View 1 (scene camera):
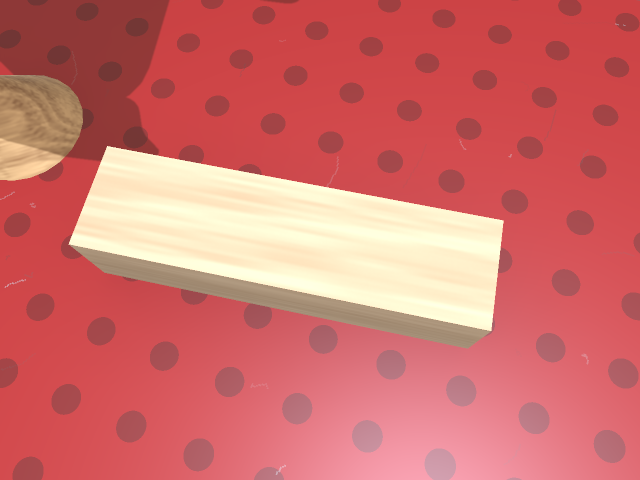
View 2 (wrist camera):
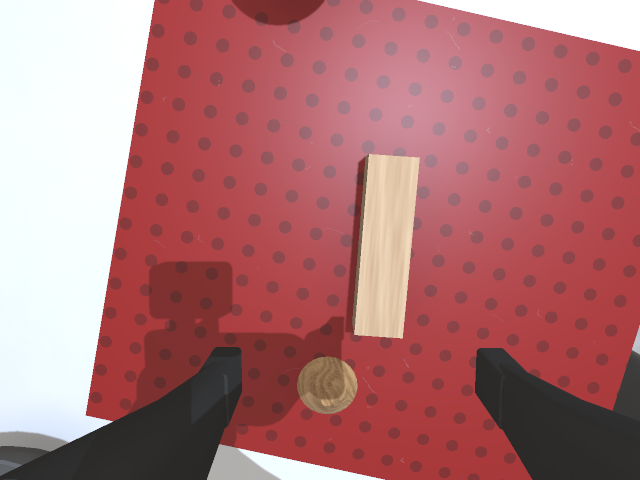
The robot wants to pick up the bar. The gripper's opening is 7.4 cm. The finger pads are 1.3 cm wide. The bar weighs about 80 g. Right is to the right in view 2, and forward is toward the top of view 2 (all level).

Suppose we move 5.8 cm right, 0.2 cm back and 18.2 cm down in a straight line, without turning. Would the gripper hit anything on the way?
No.
